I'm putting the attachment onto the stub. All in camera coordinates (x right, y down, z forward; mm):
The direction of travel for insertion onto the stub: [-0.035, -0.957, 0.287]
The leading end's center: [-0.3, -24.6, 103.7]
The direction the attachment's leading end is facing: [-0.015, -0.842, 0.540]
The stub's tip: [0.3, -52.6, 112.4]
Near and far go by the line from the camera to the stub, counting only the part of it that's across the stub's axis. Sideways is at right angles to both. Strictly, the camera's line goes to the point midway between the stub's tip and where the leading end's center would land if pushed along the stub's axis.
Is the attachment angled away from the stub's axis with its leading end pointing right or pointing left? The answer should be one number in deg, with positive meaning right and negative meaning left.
1
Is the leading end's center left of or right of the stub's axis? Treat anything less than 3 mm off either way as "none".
none
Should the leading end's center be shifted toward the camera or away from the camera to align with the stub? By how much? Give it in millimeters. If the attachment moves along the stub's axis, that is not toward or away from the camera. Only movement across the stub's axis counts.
Away, 0.3 mm
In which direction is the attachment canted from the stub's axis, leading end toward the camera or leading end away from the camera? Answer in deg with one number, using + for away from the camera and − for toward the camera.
16
